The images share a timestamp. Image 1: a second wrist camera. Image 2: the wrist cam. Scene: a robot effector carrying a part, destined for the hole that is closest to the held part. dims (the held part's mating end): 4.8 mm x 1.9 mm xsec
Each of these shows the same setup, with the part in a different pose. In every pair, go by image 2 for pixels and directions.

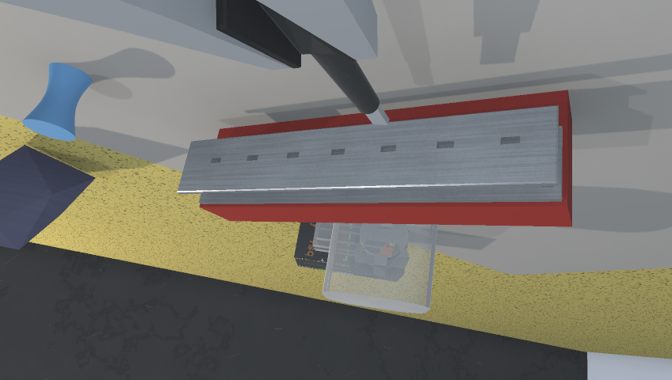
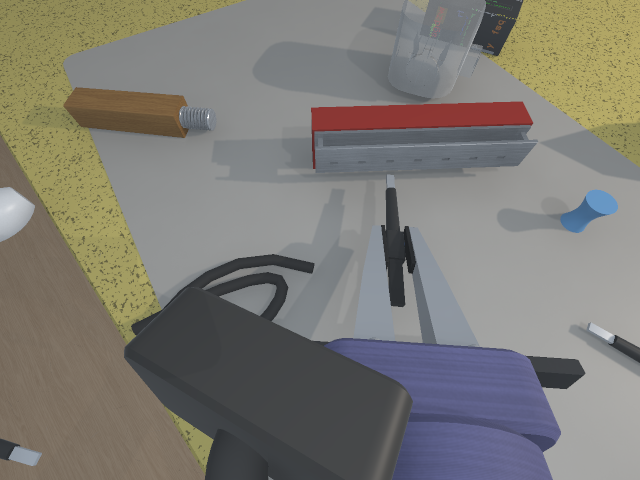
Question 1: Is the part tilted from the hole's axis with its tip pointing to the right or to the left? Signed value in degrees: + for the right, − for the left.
5
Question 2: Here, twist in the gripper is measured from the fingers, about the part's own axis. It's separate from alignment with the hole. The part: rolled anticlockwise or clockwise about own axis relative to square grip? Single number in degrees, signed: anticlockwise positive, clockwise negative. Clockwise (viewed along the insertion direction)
-7
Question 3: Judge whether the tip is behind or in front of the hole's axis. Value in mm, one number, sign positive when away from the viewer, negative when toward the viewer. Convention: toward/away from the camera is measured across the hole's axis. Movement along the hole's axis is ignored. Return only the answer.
5
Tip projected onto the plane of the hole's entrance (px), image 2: (388, 166)

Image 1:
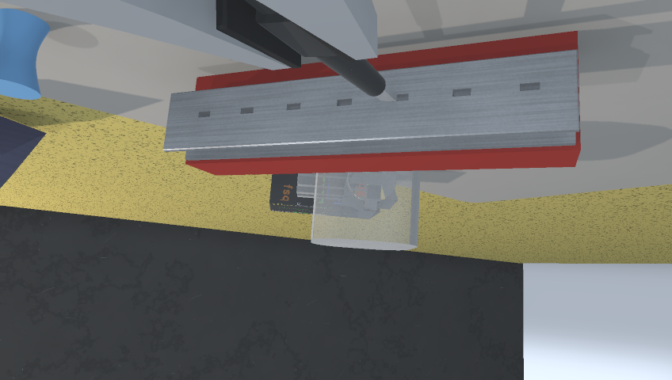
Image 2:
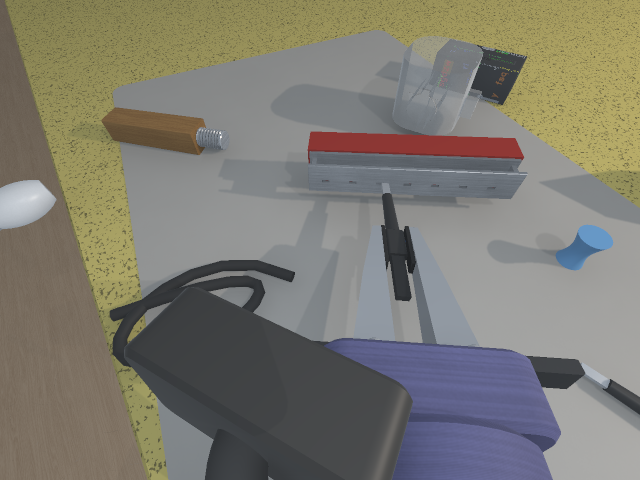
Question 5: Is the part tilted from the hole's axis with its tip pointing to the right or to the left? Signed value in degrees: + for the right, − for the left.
-3
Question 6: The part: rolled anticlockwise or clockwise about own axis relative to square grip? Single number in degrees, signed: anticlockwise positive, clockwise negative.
-6
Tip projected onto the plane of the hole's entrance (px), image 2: (384, 183)

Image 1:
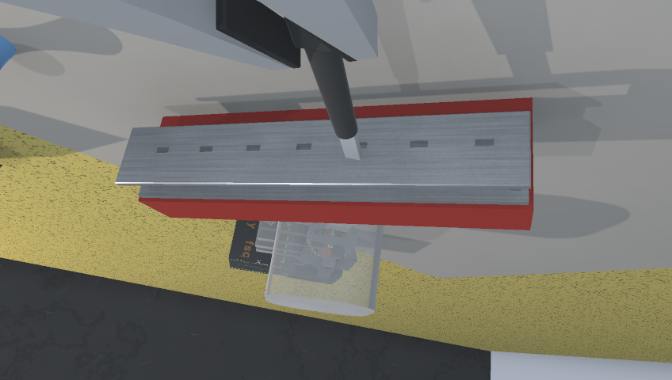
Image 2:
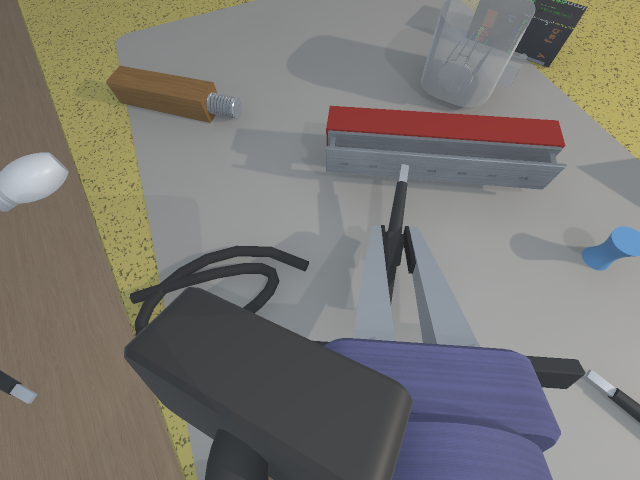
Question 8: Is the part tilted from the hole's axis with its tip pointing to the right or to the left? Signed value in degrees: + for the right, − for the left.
7
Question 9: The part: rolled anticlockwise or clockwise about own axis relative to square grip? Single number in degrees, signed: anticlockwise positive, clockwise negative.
-10
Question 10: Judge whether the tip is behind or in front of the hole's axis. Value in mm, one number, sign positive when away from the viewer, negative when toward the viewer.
-4
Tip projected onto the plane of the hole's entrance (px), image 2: (404, 164)

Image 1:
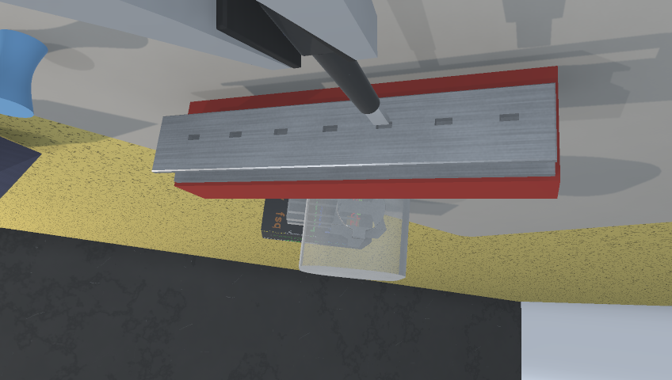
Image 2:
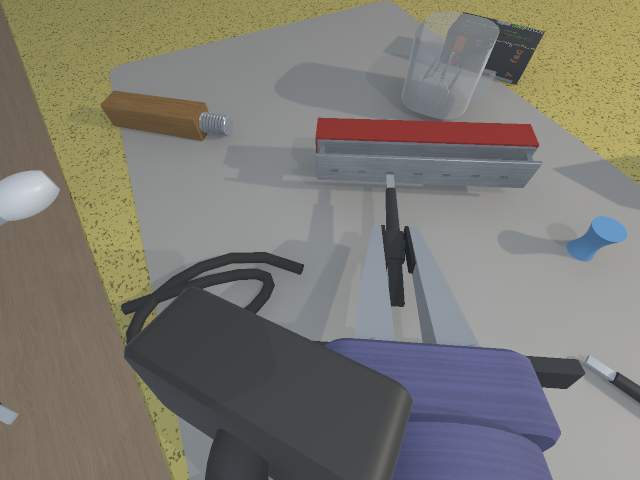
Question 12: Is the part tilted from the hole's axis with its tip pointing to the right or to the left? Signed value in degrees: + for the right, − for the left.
0
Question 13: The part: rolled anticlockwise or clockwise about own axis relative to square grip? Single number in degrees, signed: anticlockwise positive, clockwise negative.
0
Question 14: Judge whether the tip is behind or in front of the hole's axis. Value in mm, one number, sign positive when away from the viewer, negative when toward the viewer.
0
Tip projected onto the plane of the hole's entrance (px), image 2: (389, 172)
